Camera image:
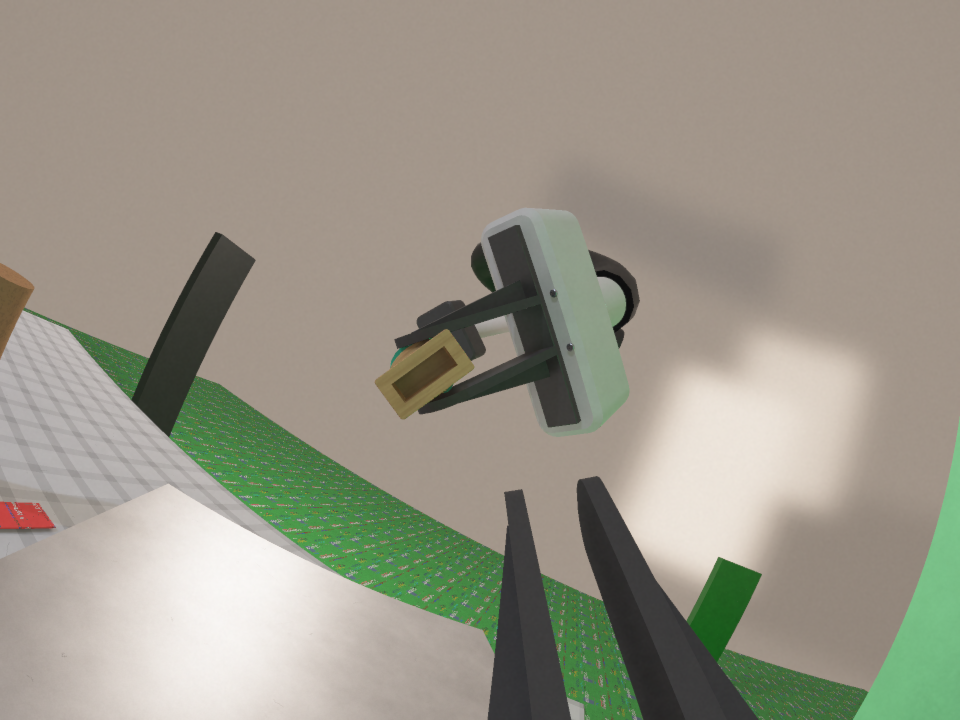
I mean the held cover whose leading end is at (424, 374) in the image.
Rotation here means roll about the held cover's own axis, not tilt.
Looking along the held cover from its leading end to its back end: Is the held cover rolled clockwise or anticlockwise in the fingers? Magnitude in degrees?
18 degrees anticlockwise
